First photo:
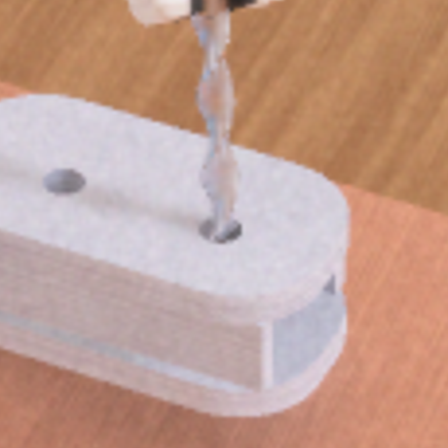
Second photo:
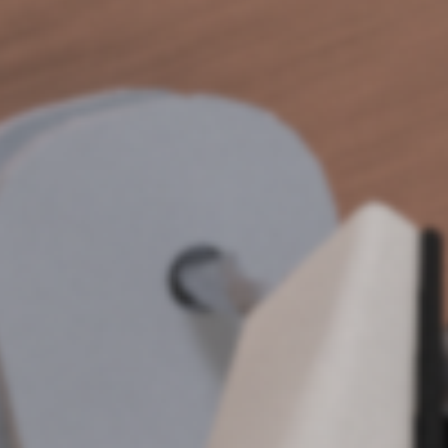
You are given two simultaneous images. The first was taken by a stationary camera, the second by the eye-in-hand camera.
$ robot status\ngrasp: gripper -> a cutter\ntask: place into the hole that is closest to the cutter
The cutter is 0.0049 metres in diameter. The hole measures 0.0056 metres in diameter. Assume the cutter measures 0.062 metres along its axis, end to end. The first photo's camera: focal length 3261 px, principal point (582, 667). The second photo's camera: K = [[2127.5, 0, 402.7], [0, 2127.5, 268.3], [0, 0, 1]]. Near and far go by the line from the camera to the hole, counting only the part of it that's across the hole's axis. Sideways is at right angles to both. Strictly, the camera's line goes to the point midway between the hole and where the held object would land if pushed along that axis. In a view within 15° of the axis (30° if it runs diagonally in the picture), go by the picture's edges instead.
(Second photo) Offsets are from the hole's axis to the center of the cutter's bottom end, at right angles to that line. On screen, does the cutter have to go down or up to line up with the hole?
Down
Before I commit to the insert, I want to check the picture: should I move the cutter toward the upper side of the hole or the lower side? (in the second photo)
Move it toward the lower side in the picture.
